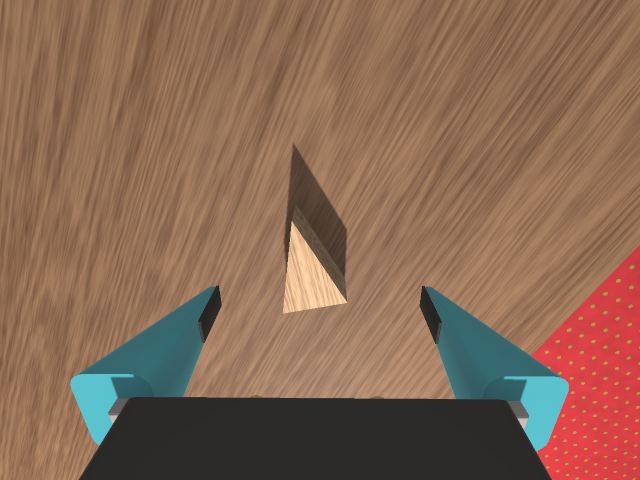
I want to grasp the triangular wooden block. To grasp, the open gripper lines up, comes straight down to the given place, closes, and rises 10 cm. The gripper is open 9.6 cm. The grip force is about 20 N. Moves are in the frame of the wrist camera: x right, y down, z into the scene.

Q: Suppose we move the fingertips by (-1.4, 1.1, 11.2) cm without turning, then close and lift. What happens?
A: It's held firmly, and lifts cleanly.

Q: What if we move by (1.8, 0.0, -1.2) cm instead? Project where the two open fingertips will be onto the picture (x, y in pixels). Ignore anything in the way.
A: (252, 299) and (469, 300)

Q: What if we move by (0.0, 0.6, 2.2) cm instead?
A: (231, 300) and (409, 301)

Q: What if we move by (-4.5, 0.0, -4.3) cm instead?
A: (61, 313) and (327, 314)

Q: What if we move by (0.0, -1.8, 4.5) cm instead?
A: (241, 254) and (399, 254)

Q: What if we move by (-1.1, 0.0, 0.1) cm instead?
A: (198, 295) and (397, 295)

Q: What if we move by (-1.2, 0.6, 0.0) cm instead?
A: (194, 307) and (394, 307)

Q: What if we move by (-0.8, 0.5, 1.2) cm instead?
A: (212, 301) and (398, 302)

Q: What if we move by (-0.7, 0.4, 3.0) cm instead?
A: (223, 294) and (393, 294)
